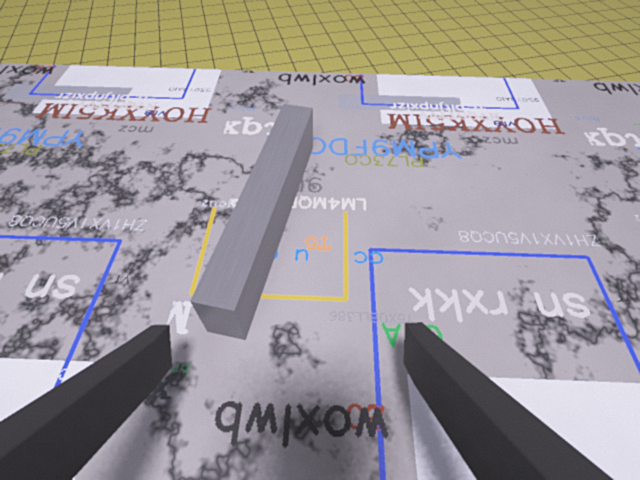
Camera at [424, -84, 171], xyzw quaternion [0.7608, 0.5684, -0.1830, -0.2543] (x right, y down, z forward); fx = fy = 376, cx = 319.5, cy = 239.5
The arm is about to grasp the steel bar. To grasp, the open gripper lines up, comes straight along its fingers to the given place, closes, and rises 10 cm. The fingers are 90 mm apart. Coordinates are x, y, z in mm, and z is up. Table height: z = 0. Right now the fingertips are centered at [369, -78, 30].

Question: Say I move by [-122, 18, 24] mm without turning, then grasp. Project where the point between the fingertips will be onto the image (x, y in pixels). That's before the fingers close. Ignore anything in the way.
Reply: [264, 103]

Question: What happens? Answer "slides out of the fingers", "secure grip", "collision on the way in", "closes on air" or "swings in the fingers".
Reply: closes on air
